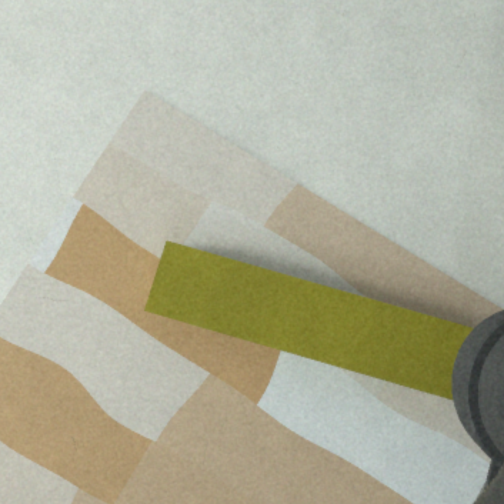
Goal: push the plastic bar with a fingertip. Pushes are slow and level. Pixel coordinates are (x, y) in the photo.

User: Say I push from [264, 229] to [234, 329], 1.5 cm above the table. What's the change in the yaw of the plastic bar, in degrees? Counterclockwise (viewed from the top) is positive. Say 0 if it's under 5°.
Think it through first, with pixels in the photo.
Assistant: In the photo, it goes mostly down.
The center of mass is at [311, 319].
The push's line passes left of the center of mass.
Pushing down, left of the center of mass, turns it counterclockwise.
Answer: 26
